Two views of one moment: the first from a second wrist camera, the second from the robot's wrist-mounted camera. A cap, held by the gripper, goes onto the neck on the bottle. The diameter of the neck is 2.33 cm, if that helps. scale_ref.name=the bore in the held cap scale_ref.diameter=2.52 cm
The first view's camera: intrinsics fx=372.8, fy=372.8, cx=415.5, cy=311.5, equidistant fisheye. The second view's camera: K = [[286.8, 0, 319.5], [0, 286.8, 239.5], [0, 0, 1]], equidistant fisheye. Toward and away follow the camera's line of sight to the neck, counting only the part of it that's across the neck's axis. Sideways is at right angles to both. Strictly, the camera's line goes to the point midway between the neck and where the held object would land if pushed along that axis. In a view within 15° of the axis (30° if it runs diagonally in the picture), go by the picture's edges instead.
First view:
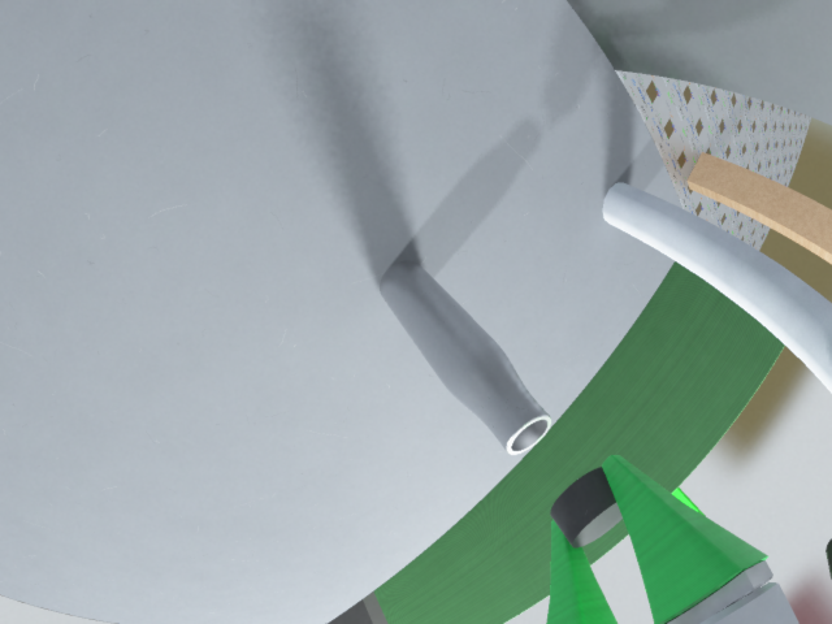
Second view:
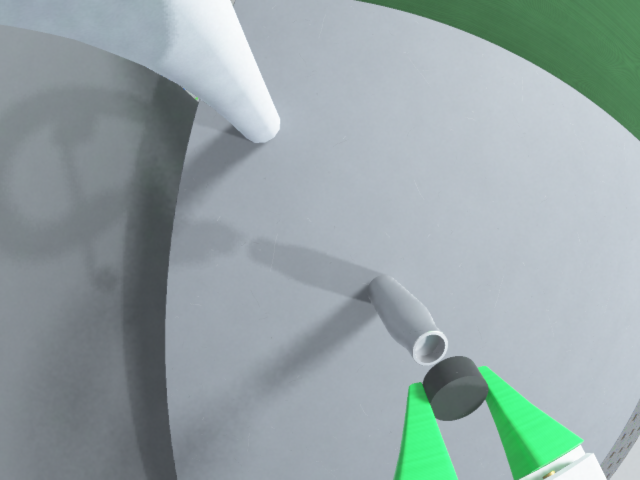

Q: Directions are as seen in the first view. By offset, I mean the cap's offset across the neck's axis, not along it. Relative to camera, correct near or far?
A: Far
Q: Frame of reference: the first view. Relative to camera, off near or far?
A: Near
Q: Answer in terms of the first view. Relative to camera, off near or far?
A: Near
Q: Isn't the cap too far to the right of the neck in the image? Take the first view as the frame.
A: Yes
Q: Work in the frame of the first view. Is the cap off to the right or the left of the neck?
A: It's off to the right.
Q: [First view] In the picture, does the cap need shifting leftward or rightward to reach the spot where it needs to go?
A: It needs shifting leftward.
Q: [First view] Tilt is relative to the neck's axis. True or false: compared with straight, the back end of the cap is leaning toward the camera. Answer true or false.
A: true
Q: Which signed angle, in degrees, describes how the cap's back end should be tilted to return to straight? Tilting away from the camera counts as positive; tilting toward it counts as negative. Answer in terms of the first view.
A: +8°
